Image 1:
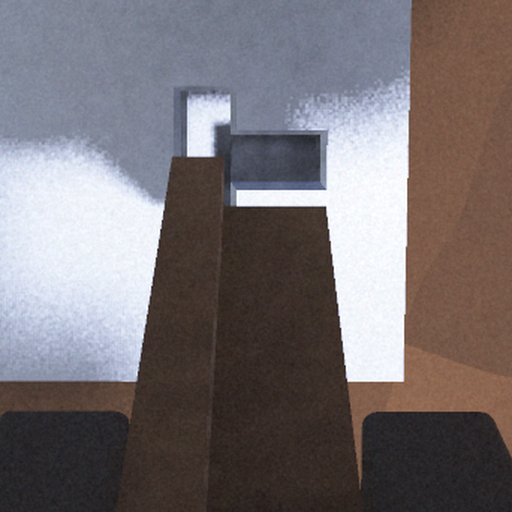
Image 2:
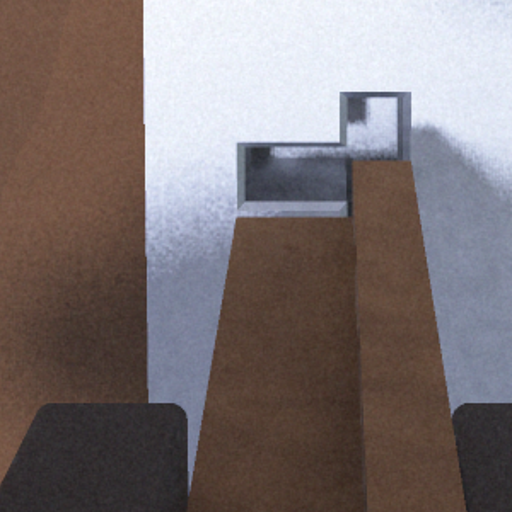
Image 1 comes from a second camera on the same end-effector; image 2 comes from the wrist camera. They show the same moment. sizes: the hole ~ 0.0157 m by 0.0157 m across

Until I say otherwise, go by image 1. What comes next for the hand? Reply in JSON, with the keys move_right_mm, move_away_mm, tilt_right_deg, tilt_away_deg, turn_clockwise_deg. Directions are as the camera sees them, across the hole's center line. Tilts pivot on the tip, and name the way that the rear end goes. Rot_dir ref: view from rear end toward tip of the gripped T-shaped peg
{"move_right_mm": 0.1, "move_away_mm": 0.0, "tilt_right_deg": 0, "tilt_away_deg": 0, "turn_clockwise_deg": 0}
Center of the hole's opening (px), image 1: (250, 160)
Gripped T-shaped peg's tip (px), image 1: (249, 230)
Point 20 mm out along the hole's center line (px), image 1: (250, 222)
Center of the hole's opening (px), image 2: (323, 176)
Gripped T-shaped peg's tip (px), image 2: (323, 244)
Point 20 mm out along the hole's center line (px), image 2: (322, 237)
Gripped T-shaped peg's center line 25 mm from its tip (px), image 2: (322, 347)
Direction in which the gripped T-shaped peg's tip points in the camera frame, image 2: [0.00, -0.13, 0.99]
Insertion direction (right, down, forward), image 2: [0.00, -0.13, 0.99]
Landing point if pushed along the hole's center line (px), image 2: (324, 176)
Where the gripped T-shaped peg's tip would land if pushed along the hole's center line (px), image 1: (250, 160)
